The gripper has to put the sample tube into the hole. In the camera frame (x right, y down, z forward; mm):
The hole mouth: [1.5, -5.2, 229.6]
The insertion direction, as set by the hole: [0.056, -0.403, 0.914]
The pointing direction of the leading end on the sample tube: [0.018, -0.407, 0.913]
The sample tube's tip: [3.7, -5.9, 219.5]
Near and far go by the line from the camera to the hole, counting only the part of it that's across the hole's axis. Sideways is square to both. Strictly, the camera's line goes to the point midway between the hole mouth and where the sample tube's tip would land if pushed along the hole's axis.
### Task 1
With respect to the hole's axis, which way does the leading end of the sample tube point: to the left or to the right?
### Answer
left

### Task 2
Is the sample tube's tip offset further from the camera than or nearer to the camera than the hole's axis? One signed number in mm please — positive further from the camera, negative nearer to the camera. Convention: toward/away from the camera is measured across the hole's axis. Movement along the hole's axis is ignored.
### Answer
-4.9

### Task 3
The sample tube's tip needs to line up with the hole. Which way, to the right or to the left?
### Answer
left

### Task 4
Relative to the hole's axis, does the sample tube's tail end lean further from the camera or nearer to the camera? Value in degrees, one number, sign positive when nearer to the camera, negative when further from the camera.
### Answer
0
